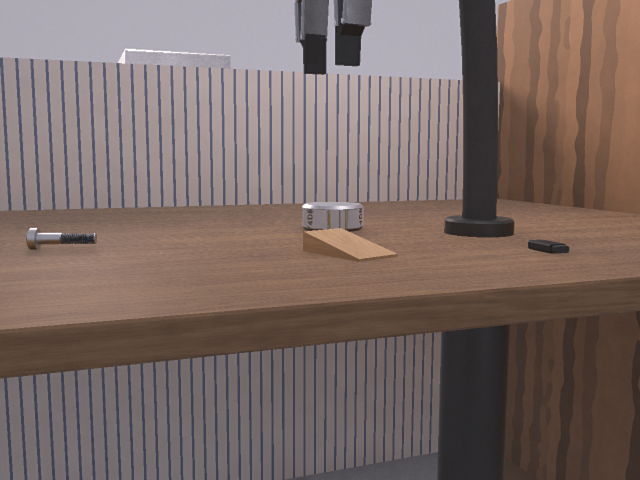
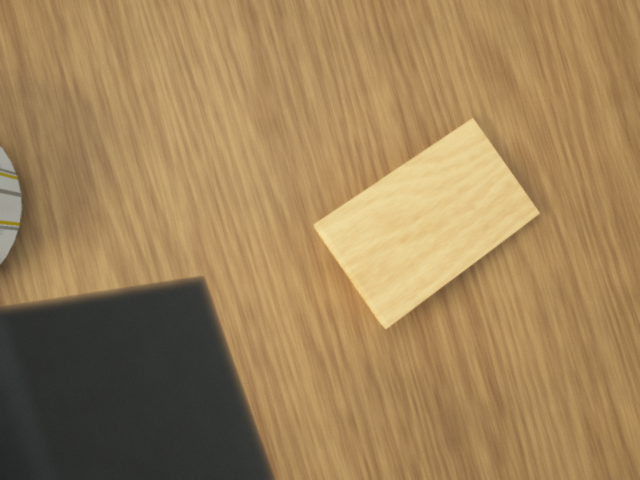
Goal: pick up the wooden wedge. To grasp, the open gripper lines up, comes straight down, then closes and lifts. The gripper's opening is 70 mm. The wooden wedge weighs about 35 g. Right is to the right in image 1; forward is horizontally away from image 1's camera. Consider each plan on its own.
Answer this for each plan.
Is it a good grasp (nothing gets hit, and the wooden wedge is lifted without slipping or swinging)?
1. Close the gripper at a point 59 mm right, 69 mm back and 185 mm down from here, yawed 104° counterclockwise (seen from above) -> No.
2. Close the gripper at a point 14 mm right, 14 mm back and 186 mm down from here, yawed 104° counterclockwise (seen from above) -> Yes.
